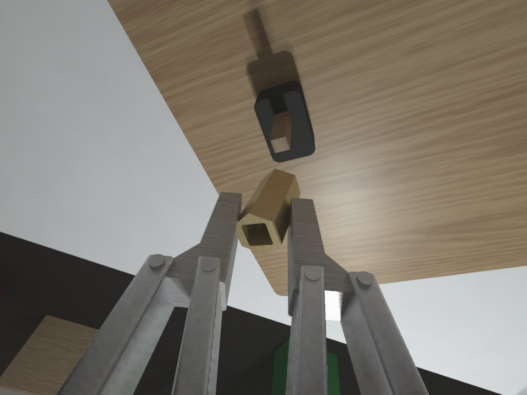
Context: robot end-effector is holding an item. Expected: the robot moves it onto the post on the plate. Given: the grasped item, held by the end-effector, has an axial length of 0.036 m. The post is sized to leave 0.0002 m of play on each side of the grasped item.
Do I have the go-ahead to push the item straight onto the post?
No. Tilt the item's rear end 11° right and 4° to the far side, pivoting on its leading end. Shift the item 2.9 mm left and 1.5 mm to the far side. Then slide it straight on.
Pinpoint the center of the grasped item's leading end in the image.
(281, 186)
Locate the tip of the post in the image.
(280, 144)
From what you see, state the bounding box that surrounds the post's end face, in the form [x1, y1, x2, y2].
[271, 136, 288, 152]
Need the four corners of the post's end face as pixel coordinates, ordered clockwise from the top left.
(271, 140), (284, 136), (288, 149), (275, 152)
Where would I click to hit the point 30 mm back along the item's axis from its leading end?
(261, 225)
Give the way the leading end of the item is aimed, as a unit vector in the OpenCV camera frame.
[0.29, -0.52, 0.80]
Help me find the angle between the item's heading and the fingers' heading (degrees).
15°
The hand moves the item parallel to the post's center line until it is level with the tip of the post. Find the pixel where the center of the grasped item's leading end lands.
(285, 142)
